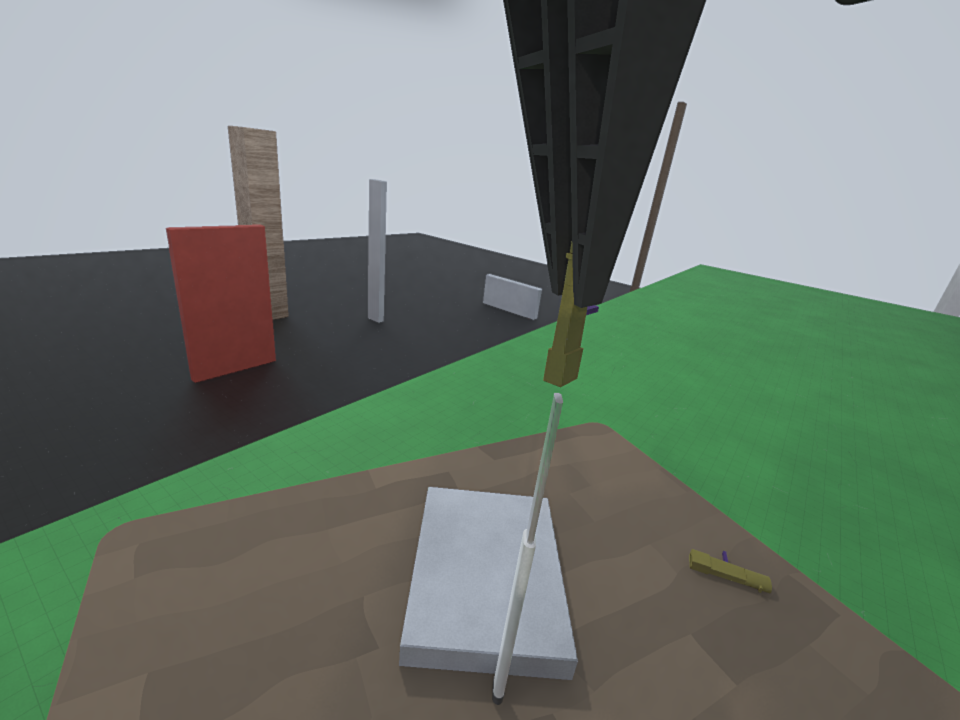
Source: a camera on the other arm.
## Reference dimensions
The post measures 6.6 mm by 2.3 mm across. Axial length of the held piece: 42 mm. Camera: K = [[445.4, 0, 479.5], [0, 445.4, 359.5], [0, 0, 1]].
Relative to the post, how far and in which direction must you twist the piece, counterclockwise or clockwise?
Twist it 36° counterclockwise.
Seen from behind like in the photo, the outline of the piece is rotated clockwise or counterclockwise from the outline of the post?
clockwise
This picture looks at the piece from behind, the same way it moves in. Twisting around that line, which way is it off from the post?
Clockwise.
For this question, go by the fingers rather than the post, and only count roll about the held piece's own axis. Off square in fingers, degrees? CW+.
-27°
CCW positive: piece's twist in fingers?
+27°
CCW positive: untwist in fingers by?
-27°
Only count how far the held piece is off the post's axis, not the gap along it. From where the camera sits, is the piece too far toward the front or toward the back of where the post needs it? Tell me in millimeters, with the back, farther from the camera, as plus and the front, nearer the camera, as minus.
+3.3 mm
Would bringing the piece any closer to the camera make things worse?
No
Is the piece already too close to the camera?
No
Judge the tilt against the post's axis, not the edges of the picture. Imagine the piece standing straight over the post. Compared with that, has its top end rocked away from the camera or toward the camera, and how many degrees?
Away from the camera, 3 degrees.
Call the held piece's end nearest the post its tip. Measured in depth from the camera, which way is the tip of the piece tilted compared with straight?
Toward the camera
